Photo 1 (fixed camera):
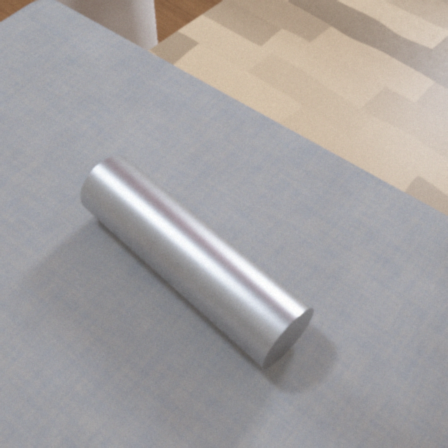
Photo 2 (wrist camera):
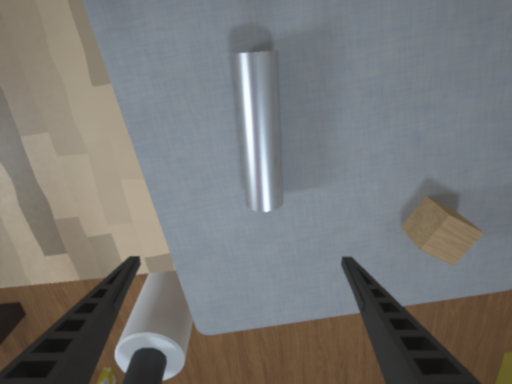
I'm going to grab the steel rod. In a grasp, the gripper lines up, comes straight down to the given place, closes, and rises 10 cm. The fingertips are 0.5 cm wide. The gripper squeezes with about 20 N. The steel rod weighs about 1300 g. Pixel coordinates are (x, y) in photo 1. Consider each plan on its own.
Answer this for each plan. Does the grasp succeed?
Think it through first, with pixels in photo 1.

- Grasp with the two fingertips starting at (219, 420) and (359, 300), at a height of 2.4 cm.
Way in: clear.
Between the pads: nothing. They close 0.6 cm to the side of it.
Answer: No

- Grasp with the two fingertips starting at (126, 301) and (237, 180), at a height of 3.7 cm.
Way in: clear.
The fingers overlap it by 0.2 cm from their tips.
They meet a corner or a slope.
That's too steep for friction to hold.
Answer: No
